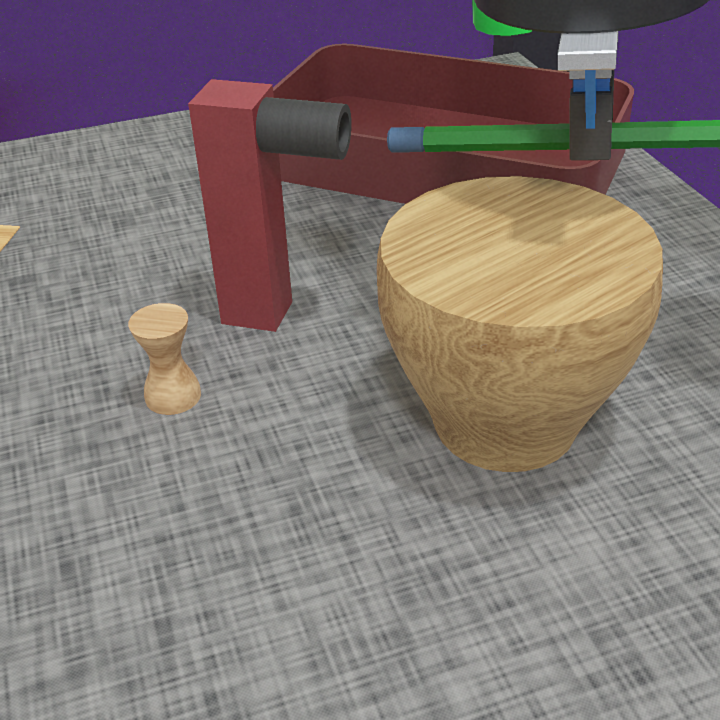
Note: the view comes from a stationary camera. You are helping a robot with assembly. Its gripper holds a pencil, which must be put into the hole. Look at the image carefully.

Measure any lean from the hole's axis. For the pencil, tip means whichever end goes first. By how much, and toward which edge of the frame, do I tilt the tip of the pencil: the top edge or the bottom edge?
6° toward the top edge

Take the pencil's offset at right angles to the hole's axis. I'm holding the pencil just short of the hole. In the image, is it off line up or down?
down
